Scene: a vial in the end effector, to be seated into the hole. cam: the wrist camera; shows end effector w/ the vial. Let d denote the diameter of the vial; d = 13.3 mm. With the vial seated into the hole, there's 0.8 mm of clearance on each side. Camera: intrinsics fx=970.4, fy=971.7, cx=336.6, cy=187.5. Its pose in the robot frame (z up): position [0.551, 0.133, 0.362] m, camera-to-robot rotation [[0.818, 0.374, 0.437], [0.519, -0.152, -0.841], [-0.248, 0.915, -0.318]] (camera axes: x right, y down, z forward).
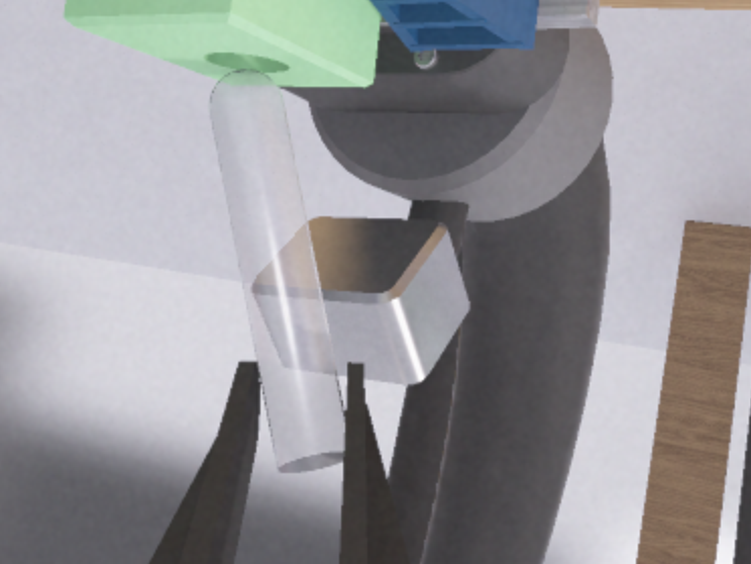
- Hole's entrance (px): (246, 62)
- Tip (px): (239, 70)
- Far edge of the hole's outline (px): (245, 70)
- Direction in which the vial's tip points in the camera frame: [-0.20, -0.98, 0.07]
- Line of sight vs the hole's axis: 79°
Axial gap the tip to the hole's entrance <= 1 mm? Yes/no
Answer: Yes
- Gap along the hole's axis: 0.5 mm
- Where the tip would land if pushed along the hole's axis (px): (240, 68)
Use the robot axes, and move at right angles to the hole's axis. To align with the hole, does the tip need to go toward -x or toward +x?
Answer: -x
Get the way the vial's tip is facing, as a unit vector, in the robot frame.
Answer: [-0.49, -0.01, -0.87]
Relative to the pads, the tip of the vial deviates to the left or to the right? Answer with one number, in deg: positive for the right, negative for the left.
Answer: -12
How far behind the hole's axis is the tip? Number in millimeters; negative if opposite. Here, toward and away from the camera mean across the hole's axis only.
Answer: 5.6
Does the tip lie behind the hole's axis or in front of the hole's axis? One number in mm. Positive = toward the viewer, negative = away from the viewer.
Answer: -5.6
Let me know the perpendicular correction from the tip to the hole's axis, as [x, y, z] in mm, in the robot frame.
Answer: [-1.1, 5.5, 1.1]
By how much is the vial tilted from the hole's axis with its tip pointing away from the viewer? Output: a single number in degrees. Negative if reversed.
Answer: 2
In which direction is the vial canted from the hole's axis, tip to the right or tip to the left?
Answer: Left
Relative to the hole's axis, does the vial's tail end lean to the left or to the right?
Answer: Right
